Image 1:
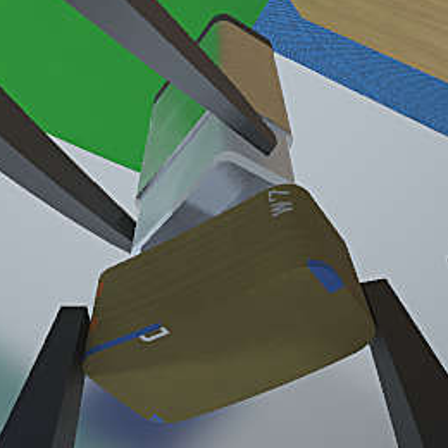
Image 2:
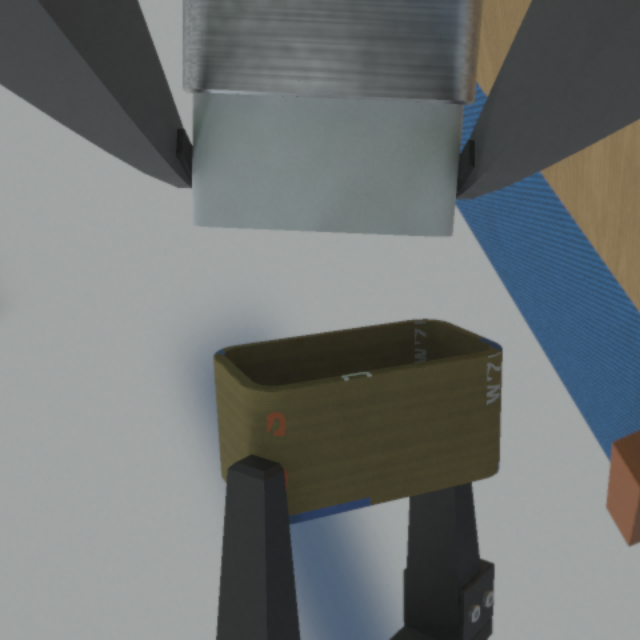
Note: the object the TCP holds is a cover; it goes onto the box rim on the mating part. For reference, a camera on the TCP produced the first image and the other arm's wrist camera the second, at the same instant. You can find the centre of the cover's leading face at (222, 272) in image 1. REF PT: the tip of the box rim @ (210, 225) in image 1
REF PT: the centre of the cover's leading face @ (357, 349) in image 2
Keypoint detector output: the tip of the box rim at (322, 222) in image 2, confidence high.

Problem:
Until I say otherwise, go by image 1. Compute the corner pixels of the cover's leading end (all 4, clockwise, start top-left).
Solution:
(86, 276), (294, 171), (355, 256), (162, 346)
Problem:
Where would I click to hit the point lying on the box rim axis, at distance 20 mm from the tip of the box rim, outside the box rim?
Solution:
(209, 276)
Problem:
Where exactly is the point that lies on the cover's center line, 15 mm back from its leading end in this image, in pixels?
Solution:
(225, 316)
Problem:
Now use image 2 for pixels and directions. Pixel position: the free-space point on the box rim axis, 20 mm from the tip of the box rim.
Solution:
(317, 317)
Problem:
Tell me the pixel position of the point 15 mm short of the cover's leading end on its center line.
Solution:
(358, 416)
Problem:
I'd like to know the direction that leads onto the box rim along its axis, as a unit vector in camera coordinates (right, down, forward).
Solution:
[0.04, -0.97, -0.25]
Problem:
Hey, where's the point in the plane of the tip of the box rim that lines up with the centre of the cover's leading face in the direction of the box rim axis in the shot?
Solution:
(364, 226)
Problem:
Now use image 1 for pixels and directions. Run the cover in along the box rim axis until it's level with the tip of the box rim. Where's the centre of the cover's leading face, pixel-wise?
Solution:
(221, 204)
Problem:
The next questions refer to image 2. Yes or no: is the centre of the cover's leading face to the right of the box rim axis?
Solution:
Yes
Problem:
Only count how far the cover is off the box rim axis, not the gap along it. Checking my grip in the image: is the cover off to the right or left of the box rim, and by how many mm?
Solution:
Right, 8.6 mm
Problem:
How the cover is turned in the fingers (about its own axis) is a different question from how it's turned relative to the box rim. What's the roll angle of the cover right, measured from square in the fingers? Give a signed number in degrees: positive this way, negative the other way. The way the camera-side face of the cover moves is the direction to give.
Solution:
-29
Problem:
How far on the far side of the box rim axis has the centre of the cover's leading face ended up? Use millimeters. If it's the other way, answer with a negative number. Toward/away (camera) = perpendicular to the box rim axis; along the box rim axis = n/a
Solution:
-1.8
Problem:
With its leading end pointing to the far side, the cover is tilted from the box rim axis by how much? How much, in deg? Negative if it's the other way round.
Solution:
0
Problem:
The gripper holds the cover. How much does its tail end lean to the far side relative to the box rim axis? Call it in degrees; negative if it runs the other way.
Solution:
0
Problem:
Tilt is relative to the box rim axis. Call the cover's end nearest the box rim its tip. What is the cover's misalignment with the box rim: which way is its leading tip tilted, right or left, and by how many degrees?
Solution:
Left, 4 degrees
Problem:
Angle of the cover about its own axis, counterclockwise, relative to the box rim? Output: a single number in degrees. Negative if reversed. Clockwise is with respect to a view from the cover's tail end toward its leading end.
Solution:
-23
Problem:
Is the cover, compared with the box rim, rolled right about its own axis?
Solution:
Yes
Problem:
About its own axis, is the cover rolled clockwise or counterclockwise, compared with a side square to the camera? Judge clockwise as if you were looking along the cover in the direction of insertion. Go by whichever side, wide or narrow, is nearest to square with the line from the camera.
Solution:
Clockwise
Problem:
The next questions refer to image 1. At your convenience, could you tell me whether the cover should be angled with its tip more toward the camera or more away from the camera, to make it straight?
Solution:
Toward
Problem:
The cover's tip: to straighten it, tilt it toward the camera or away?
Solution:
Toward, by 3°.
